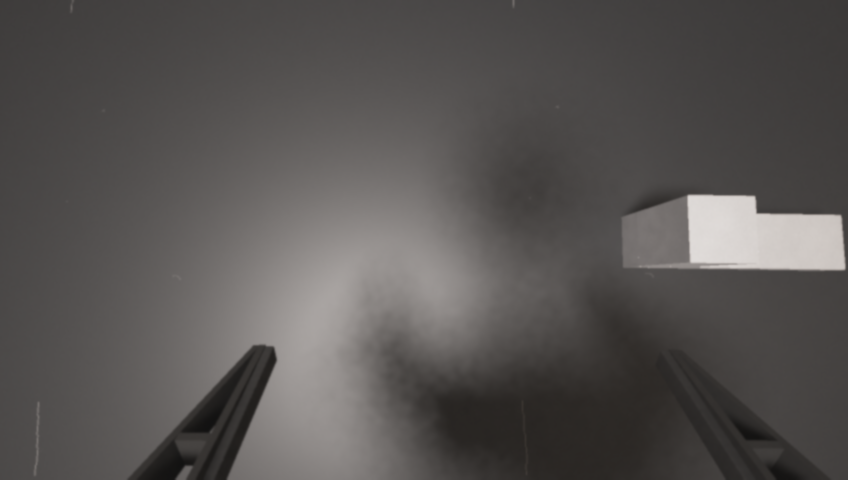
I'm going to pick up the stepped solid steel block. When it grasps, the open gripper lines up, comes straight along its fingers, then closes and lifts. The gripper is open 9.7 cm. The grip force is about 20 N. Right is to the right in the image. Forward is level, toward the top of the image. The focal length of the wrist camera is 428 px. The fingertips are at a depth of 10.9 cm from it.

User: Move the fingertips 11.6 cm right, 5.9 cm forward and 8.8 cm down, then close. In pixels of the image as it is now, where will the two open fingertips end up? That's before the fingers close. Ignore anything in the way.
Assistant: [590, 194] and [798, 196]

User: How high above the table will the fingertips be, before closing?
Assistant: 4.4 cm

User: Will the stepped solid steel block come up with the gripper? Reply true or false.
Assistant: true
